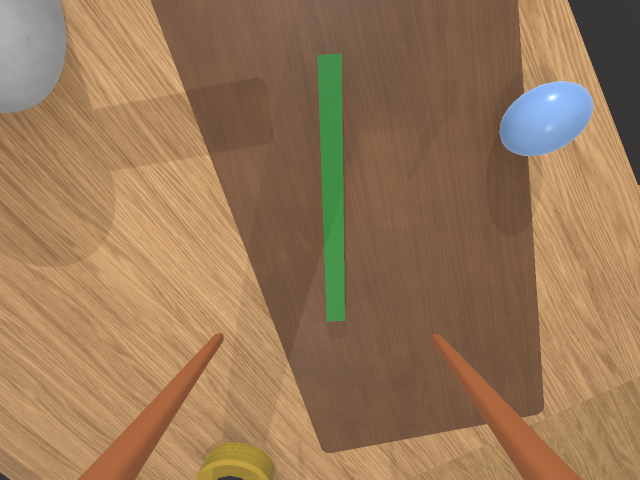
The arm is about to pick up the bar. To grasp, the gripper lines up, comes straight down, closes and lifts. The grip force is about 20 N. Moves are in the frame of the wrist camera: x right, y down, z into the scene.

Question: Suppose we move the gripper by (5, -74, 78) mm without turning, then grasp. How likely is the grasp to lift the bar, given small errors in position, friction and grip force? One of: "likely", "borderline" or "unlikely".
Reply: borderline

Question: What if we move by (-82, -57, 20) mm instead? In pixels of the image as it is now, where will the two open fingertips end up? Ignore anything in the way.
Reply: (90, 216) and (259, 214)

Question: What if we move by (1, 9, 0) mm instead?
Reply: (224, 357) and (432, 358)

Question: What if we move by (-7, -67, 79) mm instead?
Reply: (257, 211) and (372, 210)

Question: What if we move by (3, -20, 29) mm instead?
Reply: (250, 282) and (411, 281)

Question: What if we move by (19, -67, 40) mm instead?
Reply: (281, 204) and (429, 202)

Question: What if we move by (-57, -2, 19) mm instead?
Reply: (133, 318) and (305, 318)

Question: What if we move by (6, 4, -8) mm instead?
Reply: (229, 355) and (455, 356)

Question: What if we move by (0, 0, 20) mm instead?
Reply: (239, 320) and (412, 320)
